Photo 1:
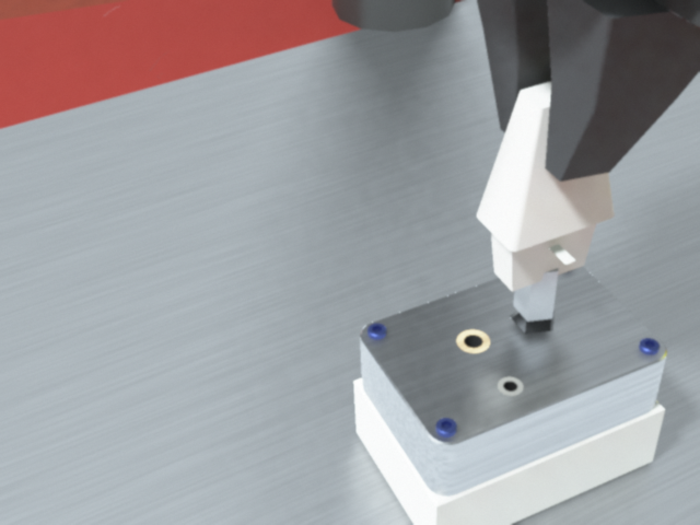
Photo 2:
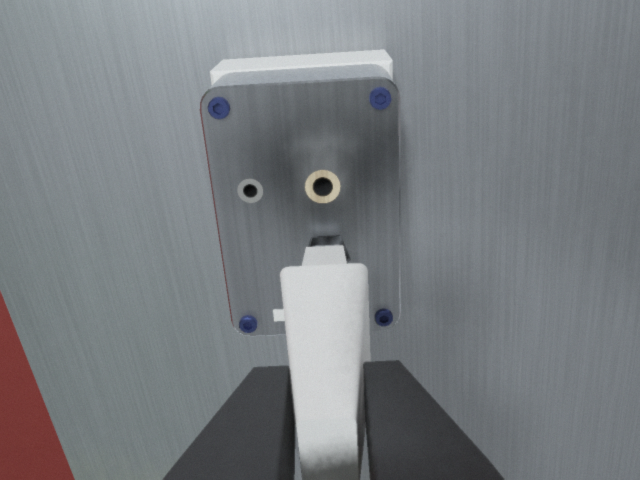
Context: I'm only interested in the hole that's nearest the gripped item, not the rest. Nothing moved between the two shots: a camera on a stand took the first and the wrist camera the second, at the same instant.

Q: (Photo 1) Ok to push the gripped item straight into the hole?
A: Yes. It's lined up and straight, so slide it straight in.
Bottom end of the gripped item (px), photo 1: (534, 308)
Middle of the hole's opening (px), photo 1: (533, 318)
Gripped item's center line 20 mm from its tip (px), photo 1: (540, 258)
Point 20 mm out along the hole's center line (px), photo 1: (539, 269)
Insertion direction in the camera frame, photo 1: [0.04, 0.77, 0.64]
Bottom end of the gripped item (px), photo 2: (326, 260)
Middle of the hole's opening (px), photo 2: (326, 254)
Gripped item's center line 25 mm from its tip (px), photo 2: (327, 305)
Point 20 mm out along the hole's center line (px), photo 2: (327, 287)
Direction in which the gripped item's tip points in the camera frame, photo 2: [0.01, -0.42, 0.91]
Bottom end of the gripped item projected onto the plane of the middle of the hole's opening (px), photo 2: (326, 254)
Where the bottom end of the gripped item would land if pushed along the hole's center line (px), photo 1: (533, 318)
